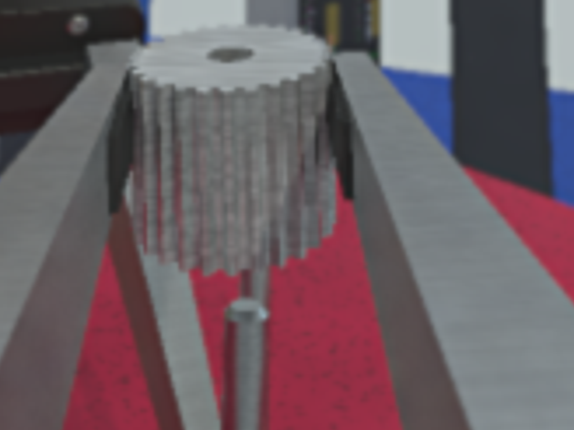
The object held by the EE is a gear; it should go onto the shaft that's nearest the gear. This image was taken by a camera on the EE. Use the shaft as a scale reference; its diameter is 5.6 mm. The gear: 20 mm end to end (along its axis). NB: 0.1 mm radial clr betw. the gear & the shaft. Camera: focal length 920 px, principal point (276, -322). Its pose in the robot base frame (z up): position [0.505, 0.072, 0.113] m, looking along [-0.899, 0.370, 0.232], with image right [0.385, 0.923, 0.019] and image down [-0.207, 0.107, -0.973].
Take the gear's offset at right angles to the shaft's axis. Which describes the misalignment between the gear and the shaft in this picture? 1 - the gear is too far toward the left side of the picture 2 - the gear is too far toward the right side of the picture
1

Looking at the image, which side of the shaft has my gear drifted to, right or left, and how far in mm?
Left, 1.6 mm

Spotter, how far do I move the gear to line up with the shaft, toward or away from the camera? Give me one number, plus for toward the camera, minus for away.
-9.1 mm

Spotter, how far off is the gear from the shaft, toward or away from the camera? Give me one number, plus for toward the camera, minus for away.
+9.1 mm

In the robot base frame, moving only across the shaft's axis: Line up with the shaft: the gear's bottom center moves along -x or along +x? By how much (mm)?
-x, 7.9 mm

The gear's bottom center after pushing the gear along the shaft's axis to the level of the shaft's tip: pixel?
(231, 338)

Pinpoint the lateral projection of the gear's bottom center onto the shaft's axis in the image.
(248, 194)

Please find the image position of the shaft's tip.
(245, 305)

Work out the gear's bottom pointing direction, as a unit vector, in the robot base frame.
[-0.13, 0.11, -0.99]

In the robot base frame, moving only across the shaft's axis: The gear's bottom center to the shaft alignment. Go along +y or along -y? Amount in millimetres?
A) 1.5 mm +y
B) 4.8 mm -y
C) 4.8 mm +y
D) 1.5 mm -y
C

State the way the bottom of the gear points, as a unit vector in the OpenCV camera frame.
[0.03, 1.00, -0.07]

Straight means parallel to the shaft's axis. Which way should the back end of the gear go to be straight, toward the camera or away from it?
Away from the camera, by 9°.

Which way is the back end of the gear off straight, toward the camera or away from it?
Toward the camera, by 9°.

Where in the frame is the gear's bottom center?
(235, 217)

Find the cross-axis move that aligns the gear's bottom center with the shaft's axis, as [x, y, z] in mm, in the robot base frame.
[-7.9, 4.8, 0.0]

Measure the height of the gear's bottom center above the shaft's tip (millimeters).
13.0 mm

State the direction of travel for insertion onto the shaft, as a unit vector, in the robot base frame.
[0.00, 0.00, -1.00]
